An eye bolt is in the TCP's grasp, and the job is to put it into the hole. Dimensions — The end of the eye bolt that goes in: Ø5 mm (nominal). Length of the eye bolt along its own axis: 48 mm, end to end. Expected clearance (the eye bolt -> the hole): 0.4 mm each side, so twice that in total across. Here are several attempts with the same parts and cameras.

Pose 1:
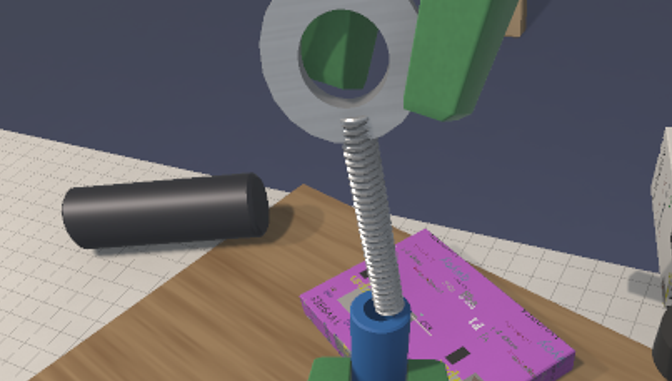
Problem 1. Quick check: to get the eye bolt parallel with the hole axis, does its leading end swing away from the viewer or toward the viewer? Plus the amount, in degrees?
6° away
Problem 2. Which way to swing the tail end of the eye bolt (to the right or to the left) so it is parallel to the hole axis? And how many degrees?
10° right
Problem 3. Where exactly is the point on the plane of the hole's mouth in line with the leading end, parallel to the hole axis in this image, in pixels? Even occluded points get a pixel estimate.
[389, 309]
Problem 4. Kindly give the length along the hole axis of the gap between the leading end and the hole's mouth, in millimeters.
0.6

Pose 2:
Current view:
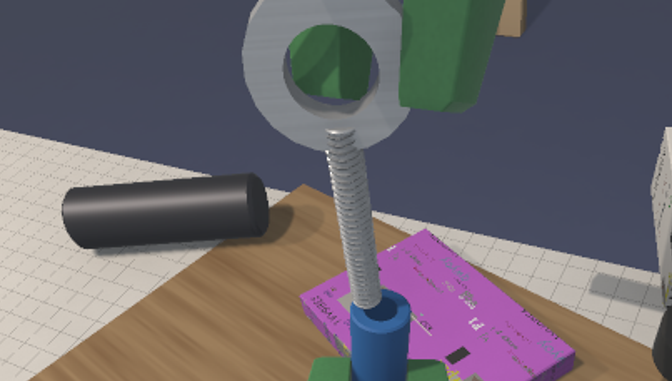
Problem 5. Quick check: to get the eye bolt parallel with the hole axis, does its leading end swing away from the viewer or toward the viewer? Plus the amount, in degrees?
3° toward
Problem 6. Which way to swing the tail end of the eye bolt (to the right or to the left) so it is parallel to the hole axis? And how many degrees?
6° right
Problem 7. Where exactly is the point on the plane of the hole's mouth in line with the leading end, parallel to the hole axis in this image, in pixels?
[367, 303]
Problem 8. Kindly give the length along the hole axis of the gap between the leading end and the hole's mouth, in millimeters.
1.1

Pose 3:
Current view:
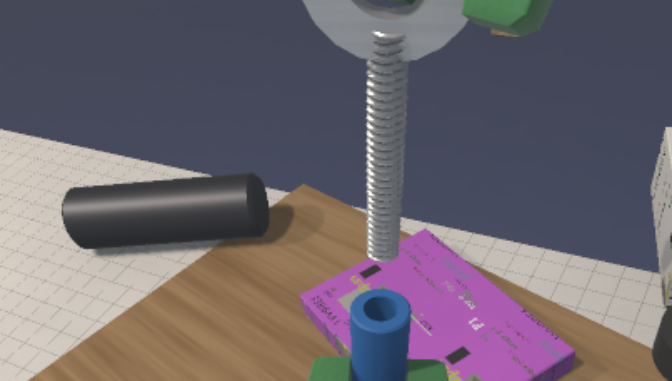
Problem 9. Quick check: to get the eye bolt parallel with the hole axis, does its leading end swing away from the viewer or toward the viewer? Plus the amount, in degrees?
0°
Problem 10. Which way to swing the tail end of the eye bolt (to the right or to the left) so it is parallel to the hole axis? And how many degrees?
0°
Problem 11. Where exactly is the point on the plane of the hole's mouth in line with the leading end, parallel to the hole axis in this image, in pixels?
[381, 307]
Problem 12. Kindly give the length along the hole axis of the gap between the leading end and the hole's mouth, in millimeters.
11.6

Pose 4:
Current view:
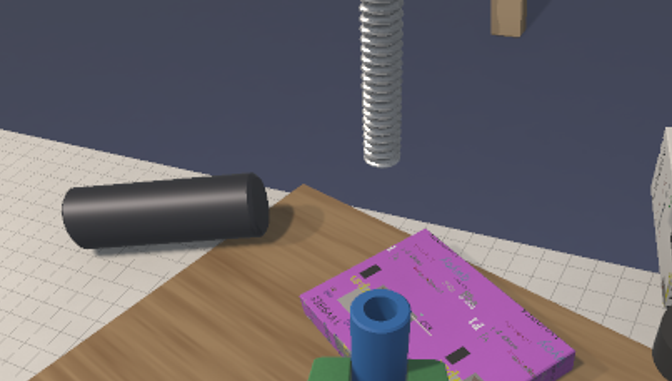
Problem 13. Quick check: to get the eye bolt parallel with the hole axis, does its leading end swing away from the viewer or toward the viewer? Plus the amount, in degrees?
1° away
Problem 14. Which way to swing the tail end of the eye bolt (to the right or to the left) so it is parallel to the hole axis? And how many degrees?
1° right
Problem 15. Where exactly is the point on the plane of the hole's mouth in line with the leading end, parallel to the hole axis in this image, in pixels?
[379, 302]
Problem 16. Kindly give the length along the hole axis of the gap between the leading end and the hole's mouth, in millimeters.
26.4

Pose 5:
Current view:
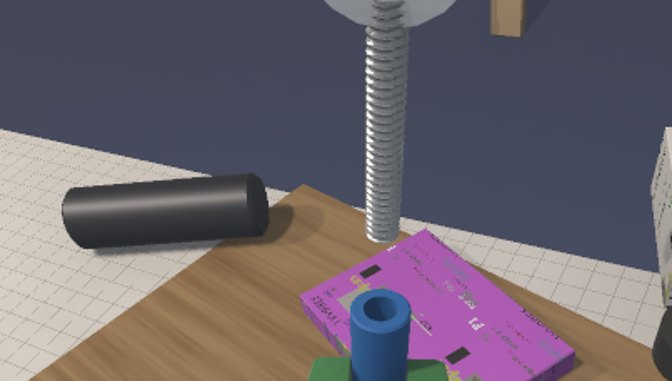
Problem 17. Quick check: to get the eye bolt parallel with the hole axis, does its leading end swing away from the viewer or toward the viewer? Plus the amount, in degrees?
0°
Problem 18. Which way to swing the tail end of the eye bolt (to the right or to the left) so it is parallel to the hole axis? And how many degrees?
0°
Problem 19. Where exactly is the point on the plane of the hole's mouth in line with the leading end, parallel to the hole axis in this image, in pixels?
[380, 308]
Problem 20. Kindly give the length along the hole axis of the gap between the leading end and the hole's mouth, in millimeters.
15.2

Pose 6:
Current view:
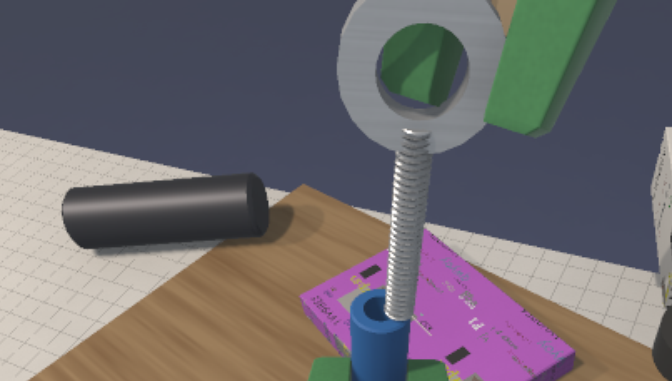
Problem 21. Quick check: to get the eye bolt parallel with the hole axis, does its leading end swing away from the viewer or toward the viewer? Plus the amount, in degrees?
3° away
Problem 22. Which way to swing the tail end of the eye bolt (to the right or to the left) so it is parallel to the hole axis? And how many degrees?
2° left
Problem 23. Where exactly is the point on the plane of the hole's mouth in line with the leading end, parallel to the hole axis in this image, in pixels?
[399, 312]
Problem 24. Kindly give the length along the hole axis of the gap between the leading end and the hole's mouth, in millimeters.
0.3

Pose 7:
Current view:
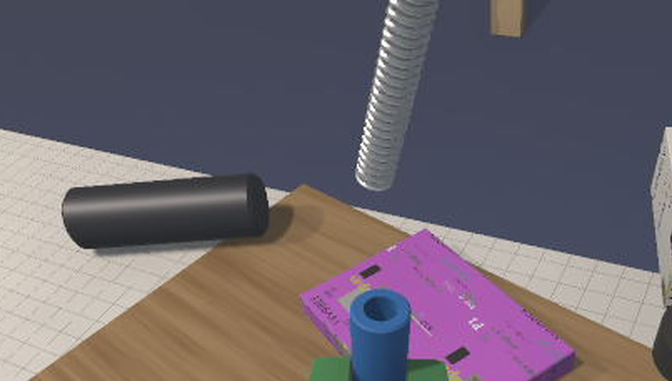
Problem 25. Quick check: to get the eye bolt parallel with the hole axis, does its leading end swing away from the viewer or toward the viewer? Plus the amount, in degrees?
5° toward
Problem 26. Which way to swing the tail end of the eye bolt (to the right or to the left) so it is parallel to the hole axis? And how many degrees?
10° left
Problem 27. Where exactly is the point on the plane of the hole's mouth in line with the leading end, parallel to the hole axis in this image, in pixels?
[372, 326]
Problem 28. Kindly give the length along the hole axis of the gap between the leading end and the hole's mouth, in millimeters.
26.9

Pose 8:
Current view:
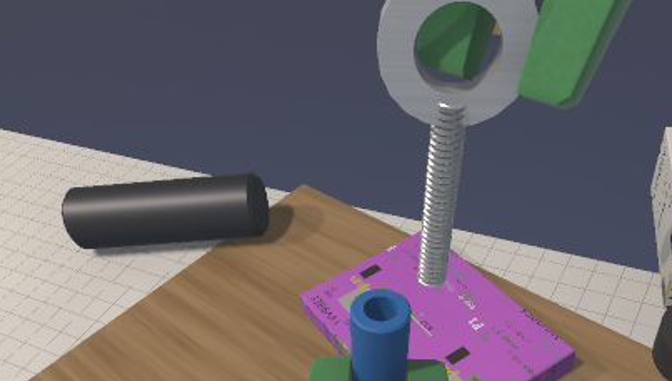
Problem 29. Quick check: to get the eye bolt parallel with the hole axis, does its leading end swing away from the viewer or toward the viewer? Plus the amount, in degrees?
0°
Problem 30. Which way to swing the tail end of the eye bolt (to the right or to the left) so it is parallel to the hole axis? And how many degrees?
0°
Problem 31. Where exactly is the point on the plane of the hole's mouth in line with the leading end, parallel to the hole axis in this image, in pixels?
[431, 279]
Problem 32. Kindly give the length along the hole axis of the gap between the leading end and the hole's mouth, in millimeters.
0.1
